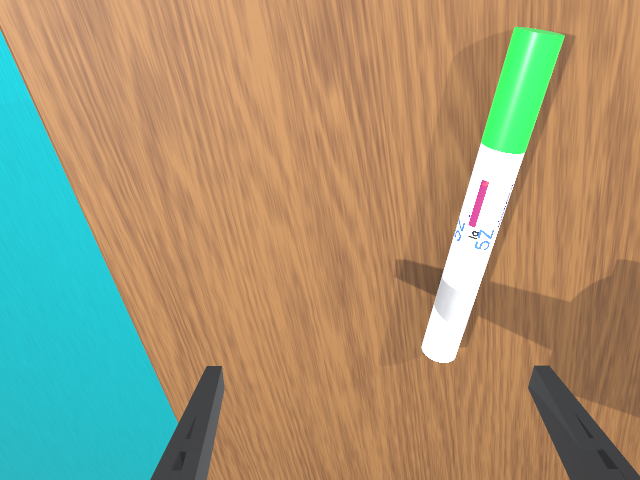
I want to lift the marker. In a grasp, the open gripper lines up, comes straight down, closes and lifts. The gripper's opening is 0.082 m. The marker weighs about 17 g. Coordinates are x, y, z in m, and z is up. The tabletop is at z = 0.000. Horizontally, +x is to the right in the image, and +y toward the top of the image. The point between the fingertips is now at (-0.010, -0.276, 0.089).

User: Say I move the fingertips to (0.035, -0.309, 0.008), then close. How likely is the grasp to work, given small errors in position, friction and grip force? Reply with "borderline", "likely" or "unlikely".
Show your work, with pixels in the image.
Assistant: Open fingertips: (362, 297) and (549, 297)
Their height above the table: 0.008 m
Way in: clear.
The fingers overlap it by 0.008 m from their tips.
Width at the pads: 0.016 m
Once gripped, the pads press on it about 5° from head-on.
Weight: about 17 g
Center of mass: (480, 216), 0.040 m horizontally from the middle of where it's gripped
The pads can hold that.
Answer: likely

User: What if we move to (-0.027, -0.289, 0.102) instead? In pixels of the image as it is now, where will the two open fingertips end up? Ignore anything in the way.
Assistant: (153, 453) and (473, 452)

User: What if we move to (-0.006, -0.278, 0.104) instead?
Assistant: (230, 428) and (567, 427)

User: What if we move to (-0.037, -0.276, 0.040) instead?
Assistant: (167, 275) and (402, 275)
